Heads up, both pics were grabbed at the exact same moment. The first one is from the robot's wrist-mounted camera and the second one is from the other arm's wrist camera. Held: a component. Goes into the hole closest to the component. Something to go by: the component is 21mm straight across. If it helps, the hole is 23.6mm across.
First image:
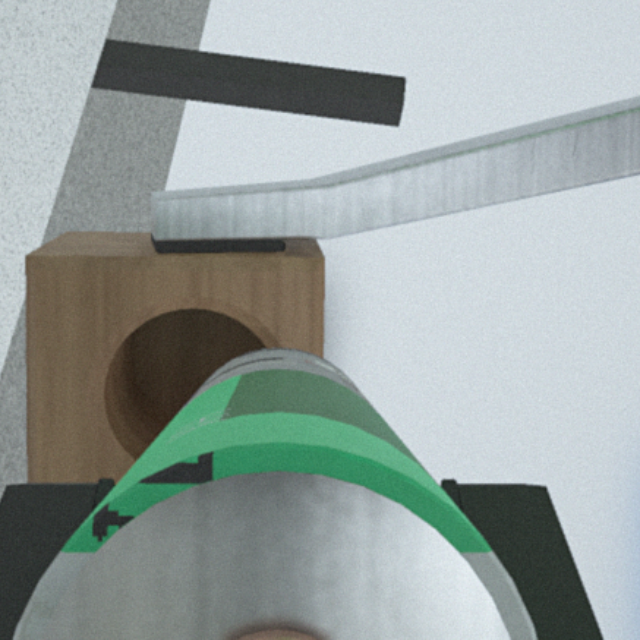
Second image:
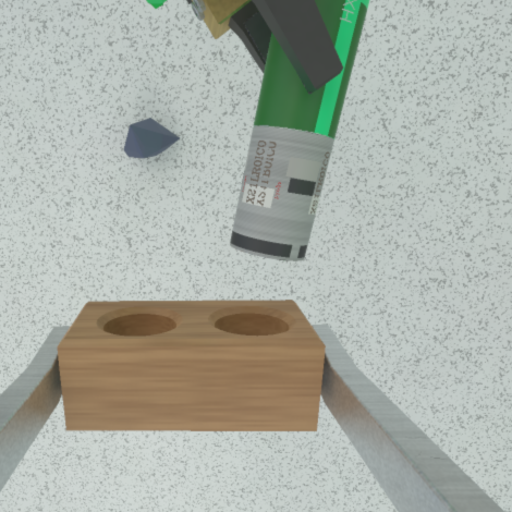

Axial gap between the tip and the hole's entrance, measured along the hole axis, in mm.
24.0 mm

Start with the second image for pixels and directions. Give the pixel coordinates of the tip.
[266, 252]

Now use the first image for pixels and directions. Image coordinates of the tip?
[279, 445]

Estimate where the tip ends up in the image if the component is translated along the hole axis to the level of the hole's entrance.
[275, 385]

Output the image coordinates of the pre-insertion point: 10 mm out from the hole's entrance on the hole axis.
[186, 422]

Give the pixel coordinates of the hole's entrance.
[191, 399]

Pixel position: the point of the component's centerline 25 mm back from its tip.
[278, 490]

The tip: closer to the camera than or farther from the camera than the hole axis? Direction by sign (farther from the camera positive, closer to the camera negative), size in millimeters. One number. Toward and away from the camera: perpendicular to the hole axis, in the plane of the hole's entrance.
-2.7

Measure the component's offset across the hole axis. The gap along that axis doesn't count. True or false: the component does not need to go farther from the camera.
False

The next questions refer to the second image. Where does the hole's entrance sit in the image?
[251, 319]

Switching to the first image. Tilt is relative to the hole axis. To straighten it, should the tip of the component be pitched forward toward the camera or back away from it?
The tip should be pitched forward toward the camera.

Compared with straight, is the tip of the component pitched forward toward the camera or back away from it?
The tip is pitched back away from the camera.

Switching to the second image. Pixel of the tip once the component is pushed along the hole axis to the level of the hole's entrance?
[262, 332]

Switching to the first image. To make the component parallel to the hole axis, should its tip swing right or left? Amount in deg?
2 degrees left

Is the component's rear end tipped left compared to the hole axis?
yes

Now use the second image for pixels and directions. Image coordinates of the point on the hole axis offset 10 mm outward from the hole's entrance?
[252, 289]

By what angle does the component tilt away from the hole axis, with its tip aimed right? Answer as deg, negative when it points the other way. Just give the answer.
-10

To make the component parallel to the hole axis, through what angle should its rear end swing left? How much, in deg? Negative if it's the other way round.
10

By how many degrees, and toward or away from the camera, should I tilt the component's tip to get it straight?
3 degrees, away from the camera.
